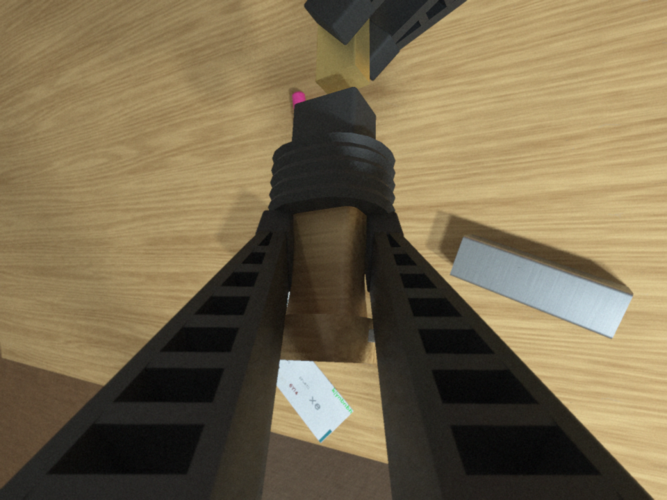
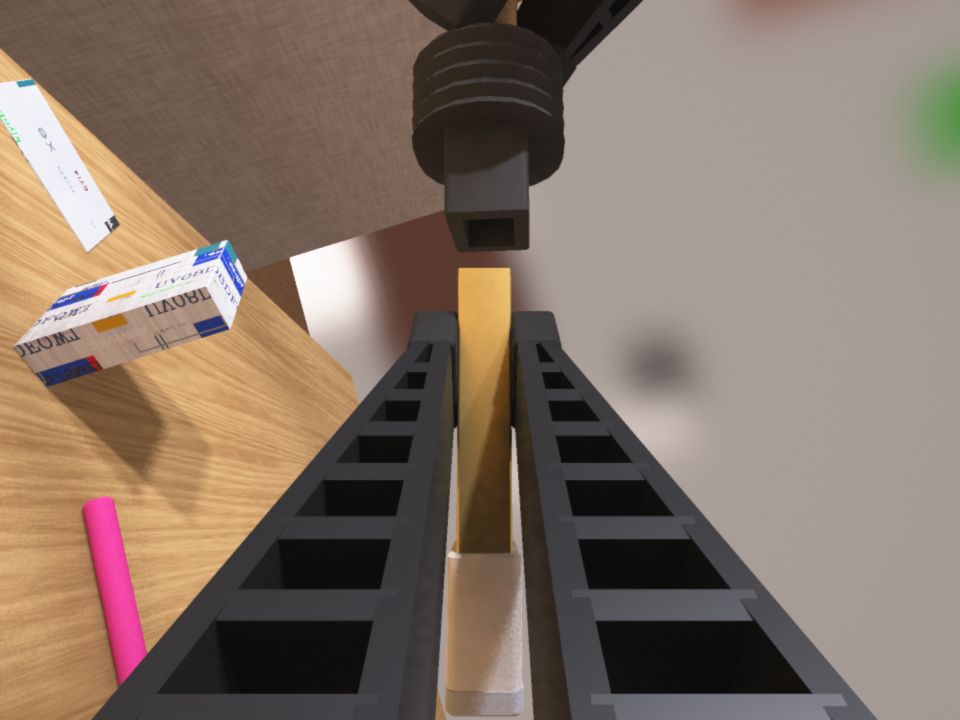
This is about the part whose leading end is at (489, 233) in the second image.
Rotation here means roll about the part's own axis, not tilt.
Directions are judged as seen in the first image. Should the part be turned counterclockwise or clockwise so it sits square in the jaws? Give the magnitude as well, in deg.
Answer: clockwise, 28°
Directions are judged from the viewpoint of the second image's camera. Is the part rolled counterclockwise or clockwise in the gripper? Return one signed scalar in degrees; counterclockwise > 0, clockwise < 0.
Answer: -28
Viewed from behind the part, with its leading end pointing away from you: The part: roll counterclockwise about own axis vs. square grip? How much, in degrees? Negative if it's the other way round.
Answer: +28
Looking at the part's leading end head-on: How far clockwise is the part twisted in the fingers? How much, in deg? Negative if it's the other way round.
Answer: +28
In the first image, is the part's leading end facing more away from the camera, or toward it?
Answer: away
